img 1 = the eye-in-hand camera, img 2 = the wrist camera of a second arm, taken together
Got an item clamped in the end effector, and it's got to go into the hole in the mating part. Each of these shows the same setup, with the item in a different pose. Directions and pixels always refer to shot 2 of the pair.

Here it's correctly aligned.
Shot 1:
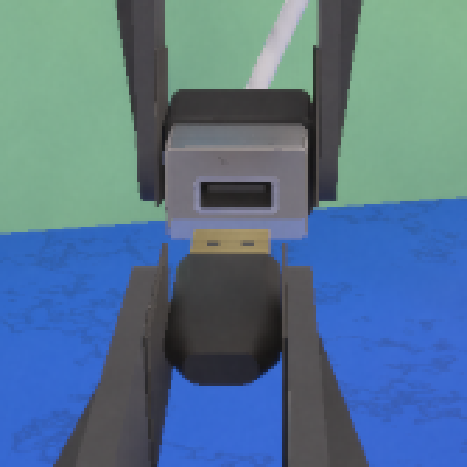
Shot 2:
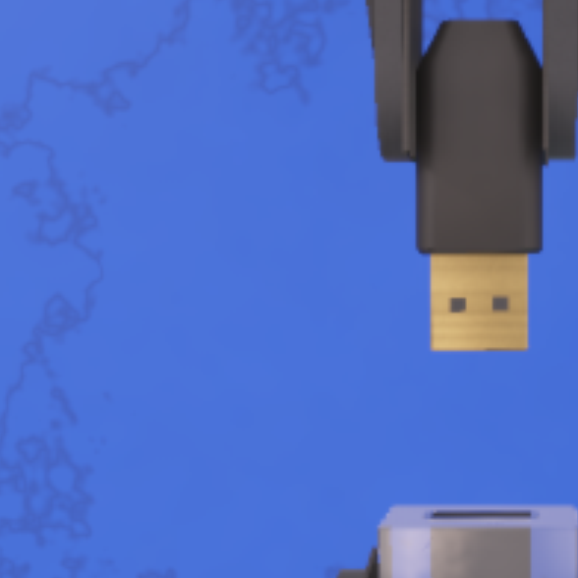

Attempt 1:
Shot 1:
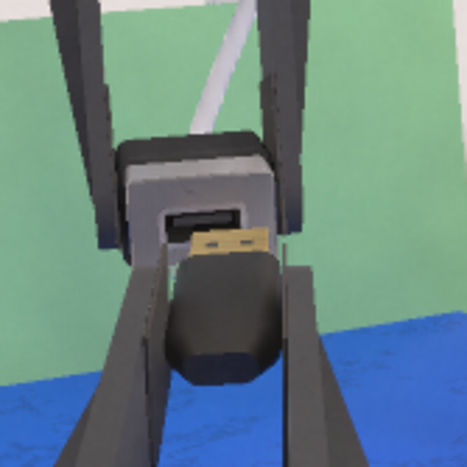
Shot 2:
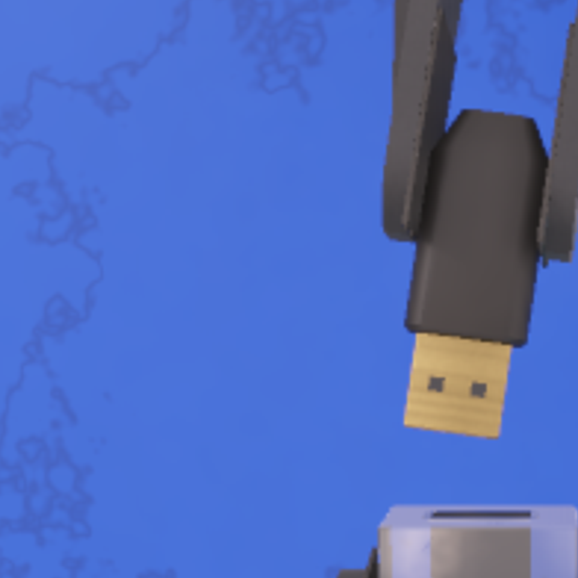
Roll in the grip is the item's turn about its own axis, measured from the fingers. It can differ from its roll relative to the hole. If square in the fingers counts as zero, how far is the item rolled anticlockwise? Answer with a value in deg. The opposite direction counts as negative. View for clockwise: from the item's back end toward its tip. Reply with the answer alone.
4

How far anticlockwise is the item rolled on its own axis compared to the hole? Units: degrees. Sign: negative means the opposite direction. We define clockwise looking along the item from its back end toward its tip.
2

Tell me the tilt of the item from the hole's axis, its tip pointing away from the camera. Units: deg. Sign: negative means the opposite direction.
-8

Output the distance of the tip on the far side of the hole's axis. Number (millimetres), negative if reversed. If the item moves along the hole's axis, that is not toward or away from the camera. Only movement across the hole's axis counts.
0.6
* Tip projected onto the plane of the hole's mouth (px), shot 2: [452, 514]

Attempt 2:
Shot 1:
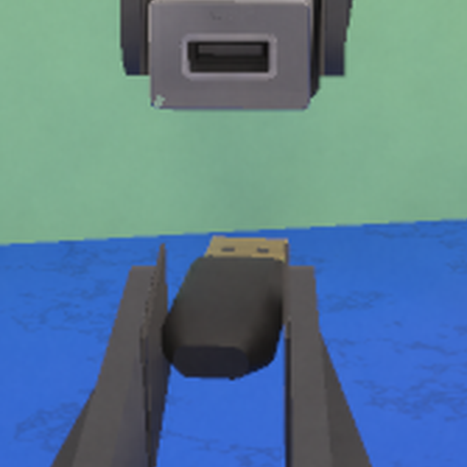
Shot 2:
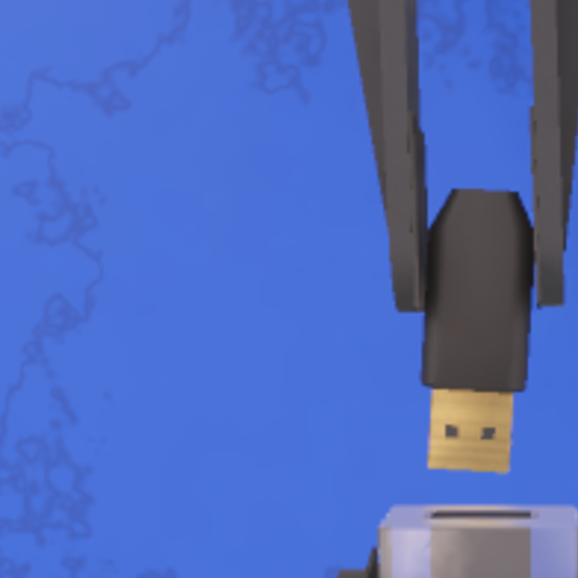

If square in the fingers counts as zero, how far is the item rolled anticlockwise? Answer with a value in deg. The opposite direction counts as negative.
0

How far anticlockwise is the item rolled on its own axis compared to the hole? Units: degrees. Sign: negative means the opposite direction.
0

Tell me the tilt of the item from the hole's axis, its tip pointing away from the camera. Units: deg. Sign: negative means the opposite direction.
0

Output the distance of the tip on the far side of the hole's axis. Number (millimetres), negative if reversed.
30.8
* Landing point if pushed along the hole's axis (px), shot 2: [468, 482]

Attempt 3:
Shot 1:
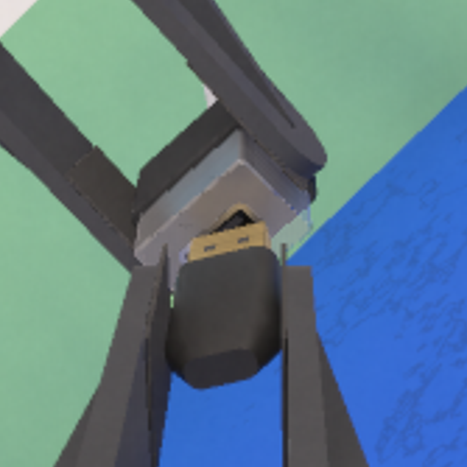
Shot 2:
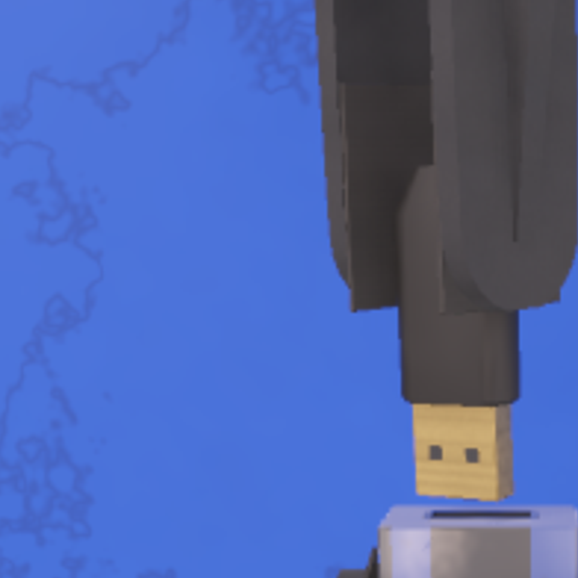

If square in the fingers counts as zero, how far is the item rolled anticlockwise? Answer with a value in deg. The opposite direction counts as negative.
15

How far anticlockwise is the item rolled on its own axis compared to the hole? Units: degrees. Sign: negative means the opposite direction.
-28

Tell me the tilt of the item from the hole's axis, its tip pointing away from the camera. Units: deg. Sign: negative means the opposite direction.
4

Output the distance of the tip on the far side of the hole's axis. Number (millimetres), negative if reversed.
0.2
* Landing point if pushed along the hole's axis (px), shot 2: [465, 515]

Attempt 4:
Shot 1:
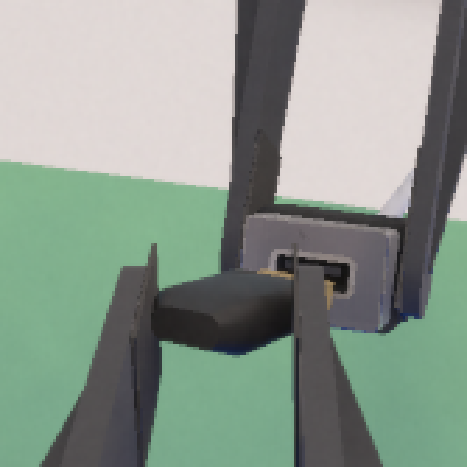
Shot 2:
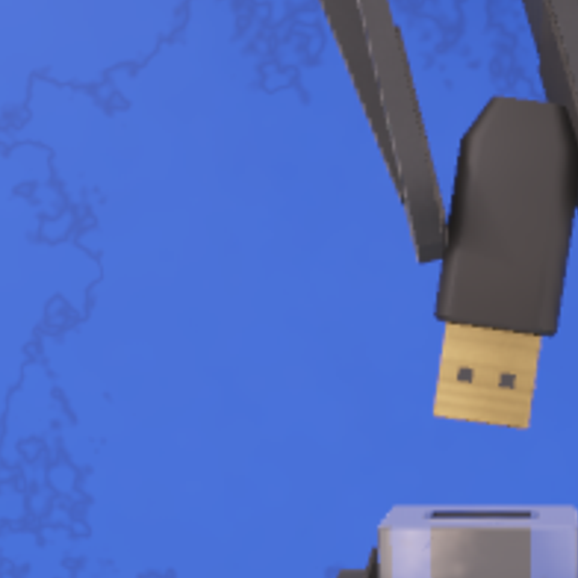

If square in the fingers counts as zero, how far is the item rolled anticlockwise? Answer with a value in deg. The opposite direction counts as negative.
-8

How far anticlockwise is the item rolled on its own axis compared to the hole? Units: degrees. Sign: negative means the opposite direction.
-2

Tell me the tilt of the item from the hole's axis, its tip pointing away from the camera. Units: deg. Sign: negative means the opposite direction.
-3

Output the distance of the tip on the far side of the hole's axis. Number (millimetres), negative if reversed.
1.7
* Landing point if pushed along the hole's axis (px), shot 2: [481, 513]

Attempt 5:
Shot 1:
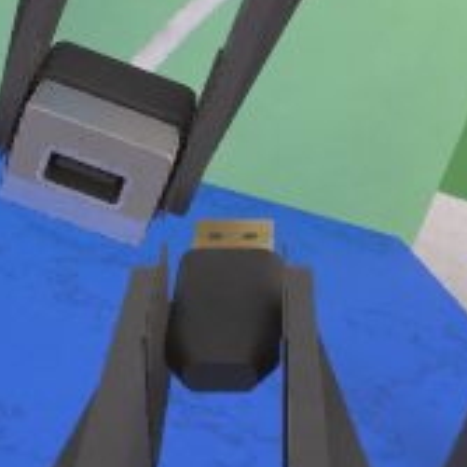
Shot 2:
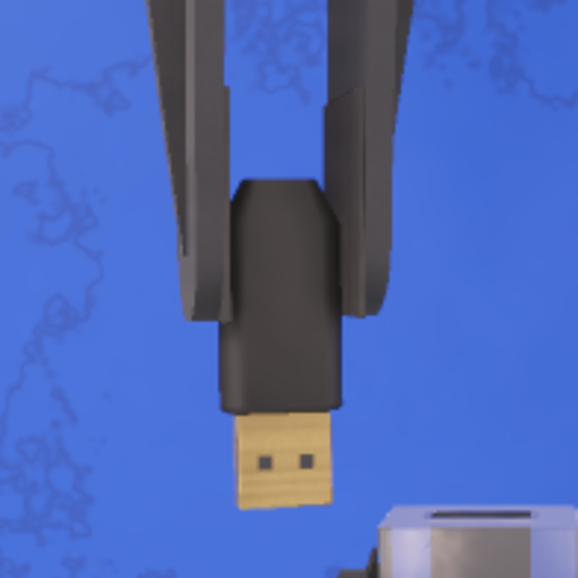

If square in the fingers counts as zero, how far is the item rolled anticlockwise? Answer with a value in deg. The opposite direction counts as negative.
0

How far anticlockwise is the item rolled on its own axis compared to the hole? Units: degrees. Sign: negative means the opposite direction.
22

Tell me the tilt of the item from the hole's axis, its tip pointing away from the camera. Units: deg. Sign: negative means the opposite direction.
-3
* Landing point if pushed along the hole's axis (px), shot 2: [284, 516]
